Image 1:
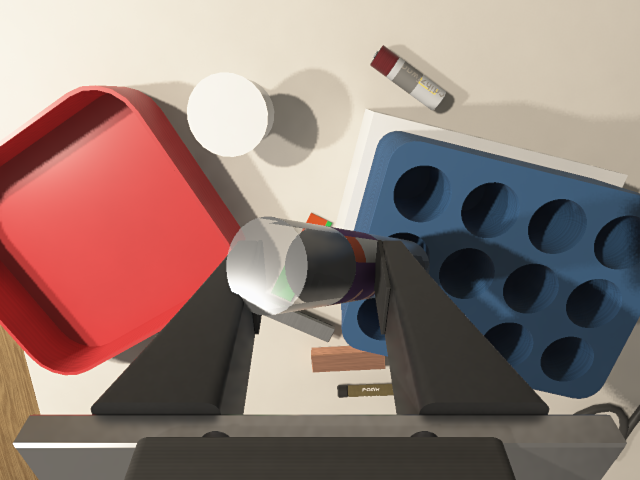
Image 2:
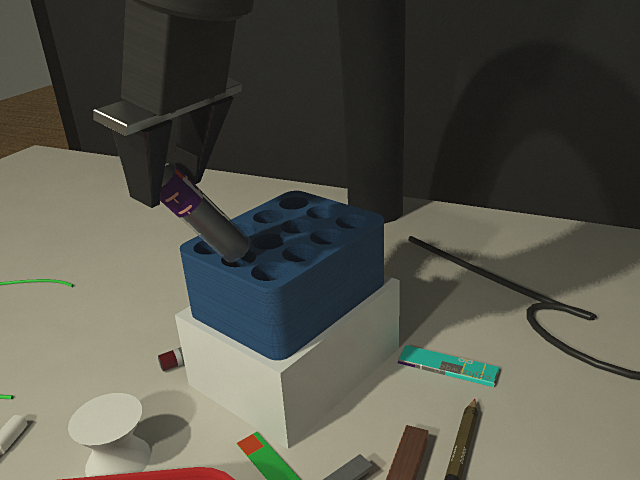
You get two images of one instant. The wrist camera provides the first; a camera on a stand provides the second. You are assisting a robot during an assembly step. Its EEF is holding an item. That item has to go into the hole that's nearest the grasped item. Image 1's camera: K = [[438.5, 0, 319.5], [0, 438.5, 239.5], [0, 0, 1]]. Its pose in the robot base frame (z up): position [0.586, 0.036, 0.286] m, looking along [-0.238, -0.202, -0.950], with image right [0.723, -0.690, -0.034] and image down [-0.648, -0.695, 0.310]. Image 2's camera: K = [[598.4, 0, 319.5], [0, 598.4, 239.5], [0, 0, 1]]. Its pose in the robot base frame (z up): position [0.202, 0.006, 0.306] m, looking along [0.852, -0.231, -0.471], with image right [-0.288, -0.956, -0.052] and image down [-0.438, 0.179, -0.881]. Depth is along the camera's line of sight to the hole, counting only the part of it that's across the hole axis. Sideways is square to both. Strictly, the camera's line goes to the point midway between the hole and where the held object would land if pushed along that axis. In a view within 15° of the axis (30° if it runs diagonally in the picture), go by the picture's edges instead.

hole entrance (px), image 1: [402, 258]
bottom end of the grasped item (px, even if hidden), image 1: [404, 266]
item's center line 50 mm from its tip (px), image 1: [356, 265]
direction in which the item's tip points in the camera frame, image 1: [0.48, 0.05, 0.88]
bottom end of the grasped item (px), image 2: [238, 250]
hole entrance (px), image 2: [238, 258]
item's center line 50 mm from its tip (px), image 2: [189, 203]
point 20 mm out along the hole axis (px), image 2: [235, 232]
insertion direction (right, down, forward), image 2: [0.05, 0.88, 0.47]
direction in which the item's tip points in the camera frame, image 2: [0.53, 0.59, 0.60]
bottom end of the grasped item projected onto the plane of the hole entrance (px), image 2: [239, 258]
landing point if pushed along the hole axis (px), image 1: [402, 260]
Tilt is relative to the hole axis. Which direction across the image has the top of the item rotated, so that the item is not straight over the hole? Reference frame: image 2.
Left
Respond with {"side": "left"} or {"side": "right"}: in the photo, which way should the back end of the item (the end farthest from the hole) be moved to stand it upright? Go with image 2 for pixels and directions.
{"side": "right"}
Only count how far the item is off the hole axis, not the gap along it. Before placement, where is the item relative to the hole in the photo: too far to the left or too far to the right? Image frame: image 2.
It's too far to the right.
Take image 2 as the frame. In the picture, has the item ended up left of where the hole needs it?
No
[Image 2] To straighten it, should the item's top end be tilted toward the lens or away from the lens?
Away from the lens, 11 degrees.
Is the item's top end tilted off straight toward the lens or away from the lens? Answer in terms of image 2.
Toward the lens, 11 degrees.
